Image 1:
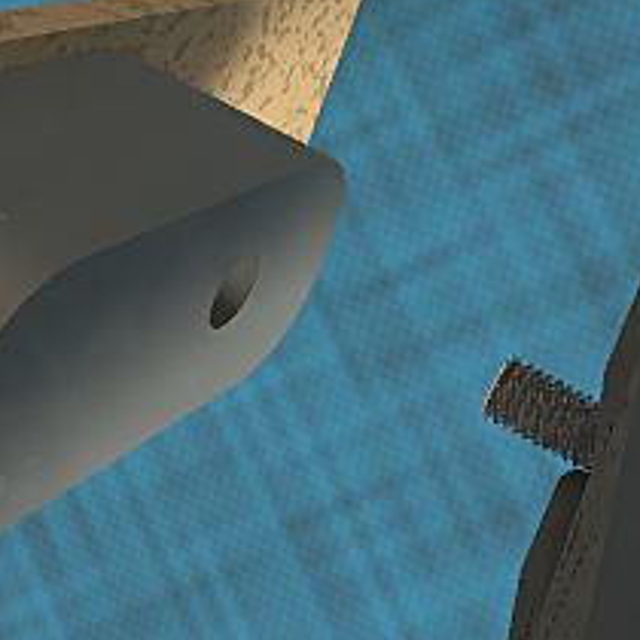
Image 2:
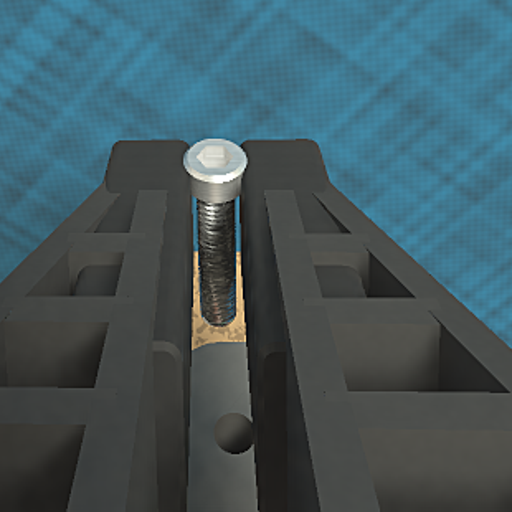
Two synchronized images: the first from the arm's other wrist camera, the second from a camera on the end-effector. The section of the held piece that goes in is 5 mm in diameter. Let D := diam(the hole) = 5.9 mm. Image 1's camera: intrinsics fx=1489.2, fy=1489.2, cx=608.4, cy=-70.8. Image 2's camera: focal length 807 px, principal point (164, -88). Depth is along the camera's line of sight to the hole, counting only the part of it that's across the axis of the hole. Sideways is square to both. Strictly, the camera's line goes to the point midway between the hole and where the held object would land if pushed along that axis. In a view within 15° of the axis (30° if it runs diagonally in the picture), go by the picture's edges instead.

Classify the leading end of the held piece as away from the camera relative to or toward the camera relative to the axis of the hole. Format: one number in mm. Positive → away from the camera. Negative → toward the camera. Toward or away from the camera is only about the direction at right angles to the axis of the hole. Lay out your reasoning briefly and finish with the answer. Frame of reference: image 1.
Image 1: tip at (497, 384), hole at (235, 291)
Image 2: tip at (218, 312), hole at (234, 432)
Let g be the gap along the axis, d the offset away from image 1's camera, and s the offset downward in image 1
s ≈ -3.1 mm
In image 1 it looks 19.5 mm out along the axis: 0.93 g + 0.36 d + 0.01 s = 19.5
In image 2 it looks 13.6 mm out along the axis: 0.55 g + 0.75 d - 0.37 s = 13.6
Solving: g = 20.4 mm, d = 1.7 mm
Answer: 1.7
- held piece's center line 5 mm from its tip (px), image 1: (558, 418)
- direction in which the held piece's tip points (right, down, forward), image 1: [-0.88, -0.40, 0.26]
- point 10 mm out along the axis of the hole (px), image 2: (234, 385)
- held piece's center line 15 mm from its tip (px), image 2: (216, 228)
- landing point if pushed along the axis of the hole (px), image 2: (220, 411)
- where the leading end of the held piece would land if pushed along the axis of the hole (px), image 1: (265, 257)
